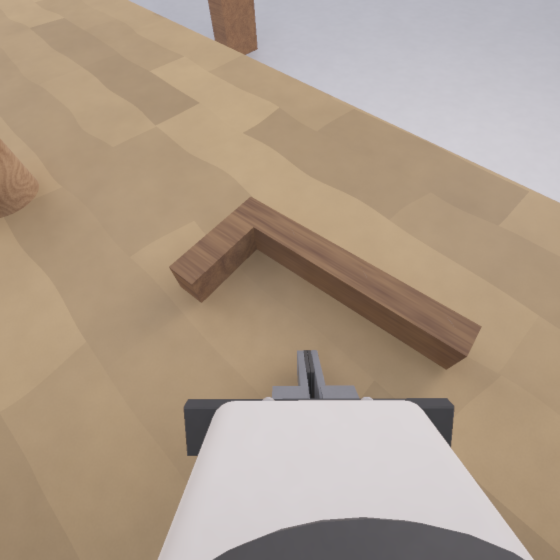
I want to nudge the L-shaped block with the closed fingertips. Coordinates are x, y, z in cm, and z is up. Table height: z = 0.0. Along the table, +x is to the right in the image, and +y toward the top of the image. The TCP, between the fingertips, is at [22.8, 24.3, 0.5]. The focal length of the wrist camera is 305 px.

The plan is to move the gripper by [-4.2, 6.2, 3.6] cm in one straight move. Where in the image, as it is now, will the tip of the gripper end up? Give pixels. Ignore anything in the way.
[226, 228]

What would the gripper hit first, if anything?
Nothing

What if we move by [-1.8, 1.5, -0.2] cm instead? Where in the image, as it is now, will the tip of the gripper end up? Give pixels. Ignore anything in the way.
[273, 337]

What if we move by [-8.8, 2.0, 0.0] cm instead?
[151, 329]
